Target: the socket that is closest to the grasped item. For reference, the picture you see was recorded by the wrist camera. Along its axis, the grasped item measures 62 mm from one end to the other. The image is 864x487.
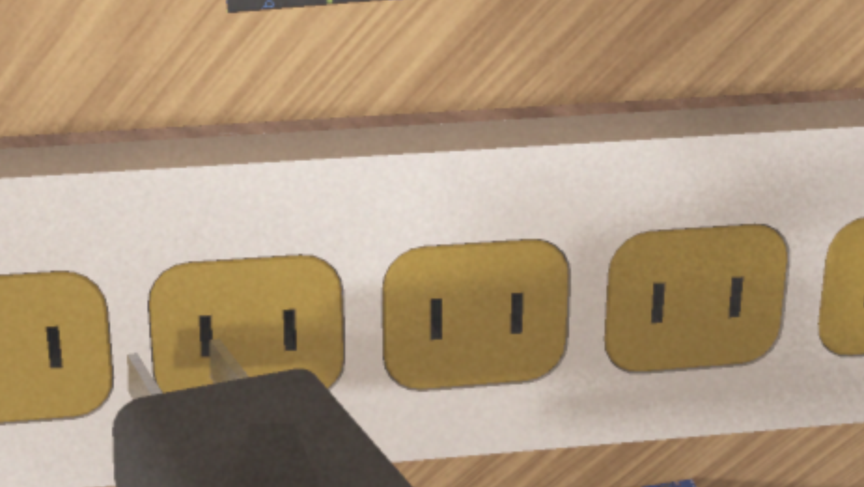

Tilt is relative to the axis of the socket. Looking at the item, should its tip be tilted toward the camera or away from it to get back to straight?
away

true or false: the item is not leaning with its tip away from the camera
true

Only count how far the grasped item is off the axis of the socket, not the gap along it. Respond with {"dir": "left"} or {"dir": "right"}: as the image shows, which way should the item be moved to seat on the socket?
{"dir": "right"}

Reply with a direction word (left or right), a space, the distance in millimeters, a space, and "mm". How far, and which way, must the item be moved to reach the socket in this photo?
right 11.7 mm

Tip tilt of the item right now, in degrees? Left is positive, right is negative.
+15°

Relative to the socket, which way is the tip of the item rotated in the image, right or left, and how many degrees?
Left, 15 degrees

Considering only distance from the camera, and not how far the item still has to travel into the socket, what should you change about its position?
Move it closer to the camera

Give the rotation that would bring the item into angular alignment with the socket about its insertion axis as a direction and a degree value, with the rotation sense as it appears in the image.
anticlockwise 2 deg
